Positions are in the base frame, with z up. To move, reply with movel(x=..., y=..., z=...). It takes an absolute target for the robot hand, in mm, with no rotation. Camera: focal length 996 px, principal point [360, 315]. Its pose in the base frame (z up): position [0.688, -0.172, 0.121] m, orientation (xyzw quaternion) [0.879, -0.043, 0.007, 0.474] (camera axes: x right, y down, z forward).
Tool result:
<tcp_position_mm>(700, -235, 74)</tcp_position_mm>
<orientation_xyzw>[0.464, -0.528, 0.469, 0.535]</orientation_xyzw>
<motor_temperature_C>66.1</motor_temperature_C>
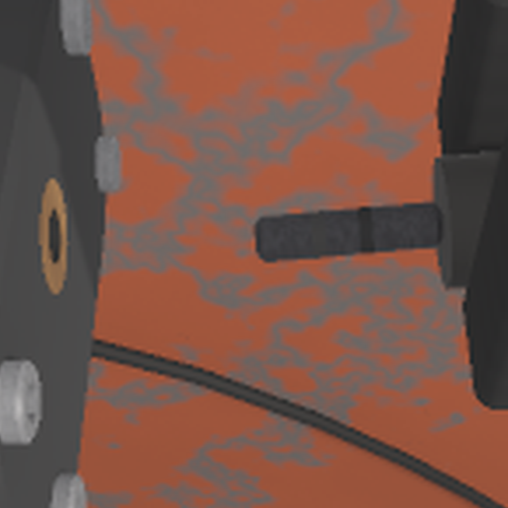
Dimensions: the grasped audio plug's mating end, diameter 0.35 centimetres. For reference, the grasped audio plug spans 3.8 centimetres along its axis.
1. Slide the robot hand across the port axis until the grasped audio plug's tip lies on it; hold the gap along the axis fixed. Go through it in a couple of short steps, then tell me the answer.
Now at (700, -235, 74)
Move by (0, 1, 0)
x: 700 + 0 = 700
y: -235 + 1 = -234
z: 74 + 0 = 74
So: movel(x=700, y=-234, z=74)
